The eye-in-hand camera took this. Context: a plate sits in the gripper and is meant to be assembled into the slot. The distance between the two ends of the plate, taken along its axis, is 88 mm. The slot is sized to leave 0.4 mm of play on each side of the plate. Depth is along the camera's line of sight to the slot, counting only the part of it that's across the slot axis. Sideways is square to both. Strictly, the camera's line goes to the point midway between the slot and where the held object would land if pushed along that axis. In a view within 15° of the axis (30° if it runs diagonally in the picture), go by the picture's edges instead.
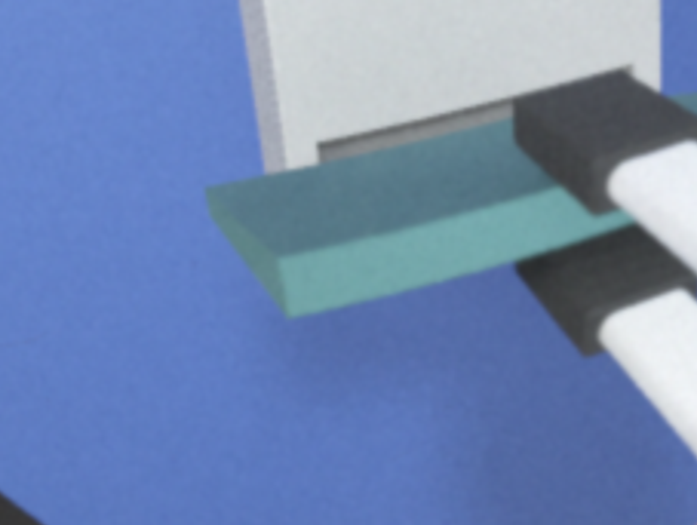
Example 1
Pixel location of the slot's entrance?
[486, 116]
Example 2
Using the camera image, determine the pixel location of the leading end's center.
[392, 161]
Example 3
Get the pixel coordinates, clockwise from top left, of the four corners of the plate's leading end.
[203, 186], [556, 104], [561, 132], [209, 215]
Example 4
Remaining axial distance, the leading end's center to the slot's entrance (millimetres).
10 mm
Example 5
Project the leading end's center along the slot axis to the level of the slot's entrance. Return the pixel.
[376, 139]
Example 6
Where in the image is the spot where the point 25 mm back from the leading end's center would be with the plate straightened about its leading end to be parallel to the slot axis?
[439, 223]
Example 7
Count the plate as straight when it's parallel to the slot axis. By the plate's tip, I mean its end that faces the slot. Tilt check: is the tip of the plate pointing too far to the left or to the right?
left
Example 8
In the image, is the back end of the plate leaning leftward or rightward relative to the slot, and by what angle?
Rightward, 13.1°
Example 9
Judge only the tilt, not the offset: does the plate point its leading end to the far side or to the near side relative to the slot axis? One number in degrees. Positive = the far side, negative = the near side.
17.4
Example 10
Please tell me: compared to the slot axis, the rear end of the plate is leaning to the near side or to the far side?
near side
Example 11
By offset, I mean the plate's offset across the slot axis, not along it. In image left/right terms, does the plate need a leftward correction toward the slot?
No
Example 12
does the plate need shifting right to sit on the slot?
yes
